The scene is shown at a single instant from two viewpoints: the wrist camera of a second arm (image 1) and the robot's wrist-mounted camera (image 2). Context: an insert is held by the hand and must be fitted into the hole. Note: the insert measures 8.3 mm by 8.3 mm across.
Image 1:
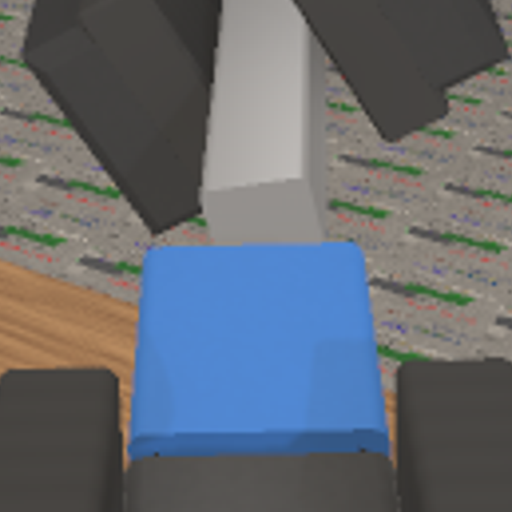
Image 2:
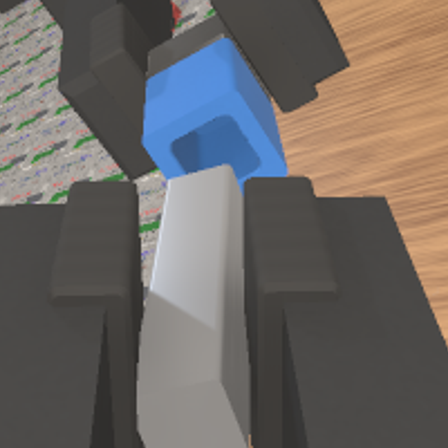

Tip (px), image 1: (264, 228)
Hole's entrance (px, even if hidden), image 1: (255, 334)
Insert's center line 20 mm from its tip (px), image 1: (272, 79)
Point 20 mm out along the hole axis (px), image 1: (250, 172)
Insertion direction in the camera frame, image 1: [-0.01, 0.40, -0.92]
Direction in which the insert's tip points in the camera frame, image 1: [-0.07, 0.46, -0.88]
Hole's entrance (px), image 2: (215, 156)
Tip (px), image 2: (208, 201)
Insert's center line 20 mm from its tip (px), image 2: (199, 312)
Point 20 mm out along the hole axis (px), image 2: (223, 251)
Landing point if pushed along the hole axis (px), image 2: (205, 154)
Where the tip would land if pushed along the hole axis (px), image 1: (268, 322)

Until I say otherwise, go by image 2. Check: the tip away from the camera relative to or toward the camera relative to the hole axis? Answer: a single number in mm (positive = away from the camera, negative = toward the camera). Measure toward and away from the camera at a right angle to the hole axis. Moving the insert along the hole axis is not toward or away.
-0.5

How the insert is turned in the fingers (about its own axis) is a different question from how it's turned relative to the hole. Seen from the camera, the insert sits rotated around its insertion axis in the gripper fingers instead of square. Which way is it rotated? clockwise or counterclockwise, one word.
counterclockwise

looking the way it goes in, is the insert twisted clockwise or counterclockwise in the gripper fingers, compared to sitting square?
counterclockwise

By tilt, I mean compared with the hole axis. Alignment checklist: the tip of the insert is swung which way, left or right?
right

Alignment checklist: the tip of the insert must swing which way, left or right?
left

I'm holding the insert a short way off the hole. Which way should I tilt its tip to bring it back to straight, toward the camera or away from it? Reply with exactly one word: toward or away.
toward

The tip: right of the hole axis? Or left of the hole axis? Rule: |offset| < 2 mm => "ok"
ok

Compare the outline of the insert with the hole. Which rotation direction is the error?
Clockwise

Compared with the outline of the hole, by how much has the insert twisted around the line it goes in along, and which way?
Clockwise, 11°.
